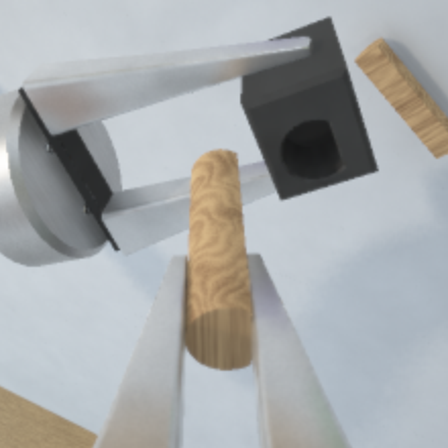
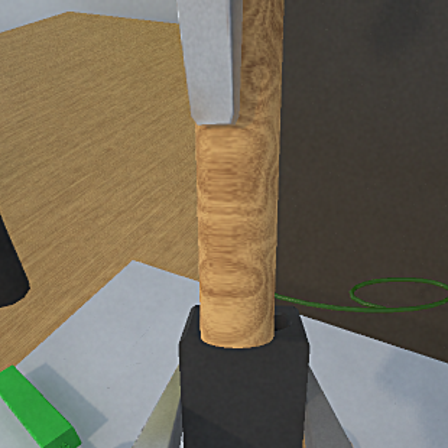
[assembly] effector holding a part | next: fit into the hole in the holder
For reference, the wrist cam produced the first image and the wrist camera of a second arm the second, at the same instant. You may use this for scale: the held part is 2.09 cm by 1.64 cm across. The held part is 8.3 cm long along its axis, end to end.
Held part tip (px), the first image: [220, 175]
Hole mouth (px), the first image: [315, 151]
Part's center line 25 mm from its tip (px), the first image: [222, 213]
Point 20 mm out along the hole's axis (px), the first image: [320, 180]
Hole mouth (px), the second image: [256, 319]
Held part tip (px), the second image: [237, 335]
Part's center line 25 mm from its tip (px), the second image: [237, 247]
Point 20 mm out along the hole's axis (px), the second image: [258, 264]
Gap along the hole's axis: 7.1 mm
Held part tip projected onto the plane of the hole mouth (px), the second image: [236, 358]
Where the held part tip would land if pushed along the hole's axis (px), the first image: [221, 165]

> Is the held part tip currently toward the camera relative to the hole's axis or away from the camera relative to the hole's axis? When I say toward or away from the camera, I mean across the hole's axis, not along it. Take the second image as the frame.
Toward

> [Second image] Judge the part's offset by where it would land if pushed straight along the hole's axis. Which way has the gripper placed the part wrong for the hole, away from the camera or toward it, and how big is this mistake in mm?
Toward the camera, 33.6 mm.

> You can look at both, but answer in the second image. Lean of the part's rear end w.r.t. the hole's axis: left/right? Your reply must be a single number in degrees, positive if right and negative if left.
0

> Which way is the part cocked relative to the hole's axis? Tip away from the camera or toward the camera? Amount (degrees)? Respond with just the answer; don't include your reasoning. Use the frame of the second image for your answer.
4 degrees toward

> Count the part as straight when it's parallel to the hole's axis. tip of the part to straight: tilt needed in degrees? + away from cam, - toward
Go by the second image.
+4°

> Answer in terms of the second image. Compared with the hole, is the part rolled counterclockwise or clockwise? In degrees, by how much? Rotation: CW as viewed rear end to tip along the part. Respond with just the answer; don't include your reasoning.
21 degrees clockwise

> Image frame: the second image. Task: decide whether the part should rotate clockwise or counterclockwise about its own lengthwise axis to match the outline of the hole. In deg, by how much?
21 degrees counterclockwise
